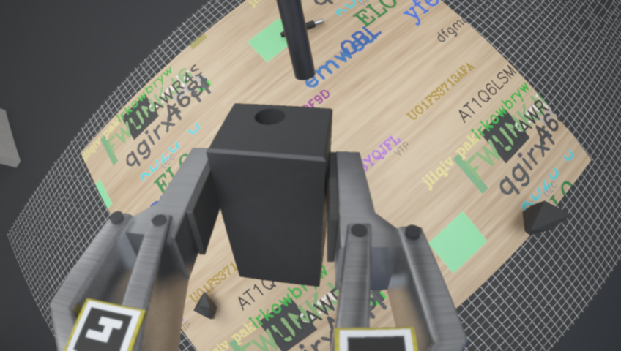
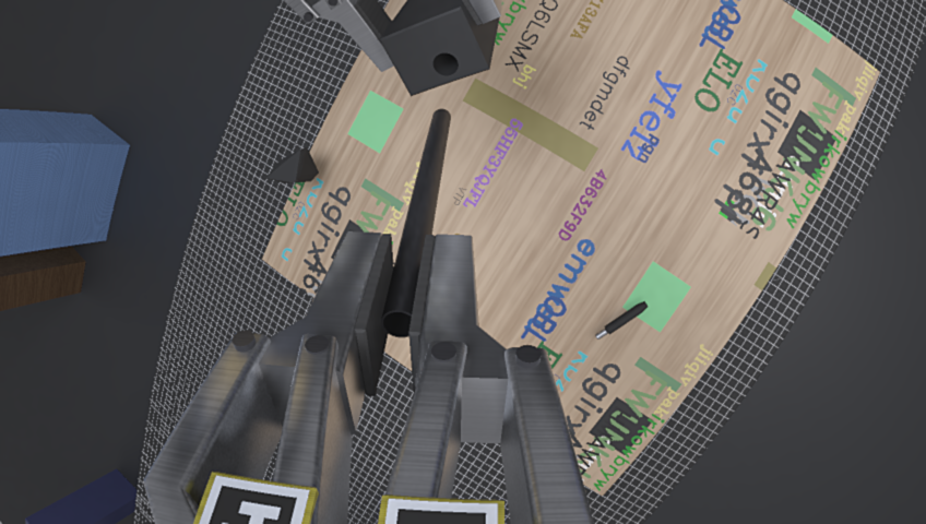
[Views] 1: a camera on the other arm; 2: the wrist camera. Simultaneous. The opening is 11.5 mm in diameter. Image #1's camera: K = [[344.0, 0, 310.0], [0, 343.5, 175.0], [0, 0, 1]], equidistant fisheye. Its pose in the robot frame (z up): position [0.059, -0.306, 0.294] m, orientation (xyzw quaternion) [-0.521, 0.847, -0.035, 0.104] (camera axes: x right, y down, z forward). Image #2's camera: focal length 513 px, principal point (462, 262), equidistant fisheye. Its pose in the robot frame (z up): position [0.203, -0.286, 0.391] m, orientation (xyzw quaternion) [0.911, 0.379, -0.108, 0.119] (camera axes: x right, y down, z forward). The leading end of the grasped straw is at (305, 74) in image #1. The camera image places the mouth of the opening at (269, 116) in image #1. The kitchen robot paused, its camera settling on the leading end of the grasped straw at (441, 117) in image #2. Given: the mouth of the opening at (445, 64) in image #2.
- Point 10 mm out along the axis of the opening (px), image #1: (268, 92)
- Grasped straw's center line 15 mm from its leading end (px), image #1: (298, 42)
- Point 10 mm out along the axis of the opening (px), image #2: (442, 74)
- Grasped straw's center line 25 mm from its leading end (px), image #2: (437, 137)
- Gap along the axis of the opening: 8.0 mm
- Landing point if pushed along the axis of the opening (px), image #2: (444, 108)
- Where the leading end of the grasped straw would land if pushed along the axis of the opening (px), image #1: (305, 91)
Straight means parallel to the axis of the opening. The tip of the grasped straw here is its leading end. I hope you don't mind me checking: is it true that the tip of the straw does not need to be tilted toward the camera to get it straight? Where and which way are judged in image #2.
No
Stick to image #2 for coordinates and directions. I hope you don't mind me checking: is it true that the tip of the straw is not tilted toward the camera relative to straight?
Yes
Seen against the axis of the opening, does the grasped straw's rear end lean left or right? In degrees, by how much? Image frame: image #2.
1° right
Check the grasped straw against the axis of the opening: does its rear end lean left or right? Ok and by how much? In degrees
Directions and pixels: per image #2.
1° right
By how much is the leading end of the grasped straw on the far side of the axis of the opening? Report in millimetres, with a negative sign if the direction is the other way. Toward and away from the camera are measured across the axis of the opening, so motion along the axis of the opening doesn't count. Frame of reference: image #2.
+22.6
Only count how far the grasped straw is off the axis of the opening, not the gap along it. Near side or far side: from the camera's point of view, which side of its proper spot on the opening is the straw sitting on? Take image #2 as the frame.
Far side
